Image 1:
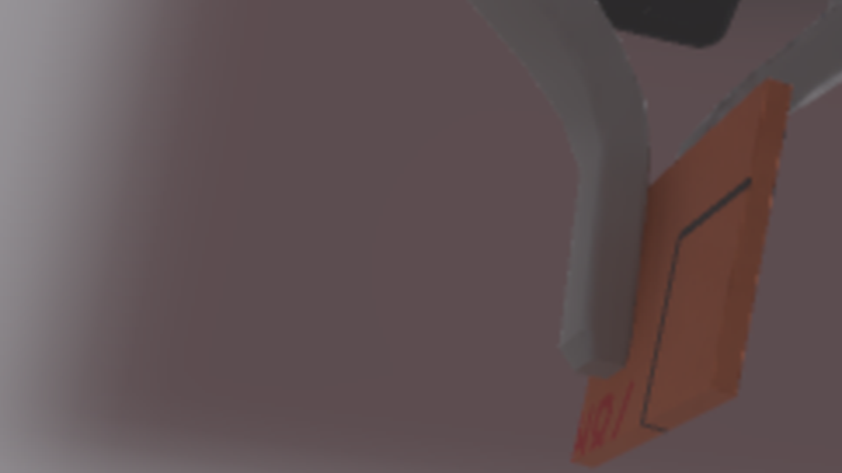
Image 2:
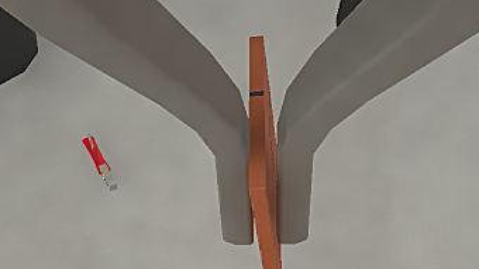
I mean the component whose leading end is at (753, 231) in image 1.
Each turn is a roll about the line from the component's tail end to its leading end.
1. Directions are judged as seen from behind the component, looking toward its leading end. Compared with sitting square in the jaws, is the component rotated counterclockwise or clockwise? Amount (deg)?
6° counterclockwise
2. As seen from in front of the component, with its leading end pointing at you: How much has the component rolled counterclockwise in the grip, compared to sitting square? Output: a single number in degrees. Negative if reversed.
-6
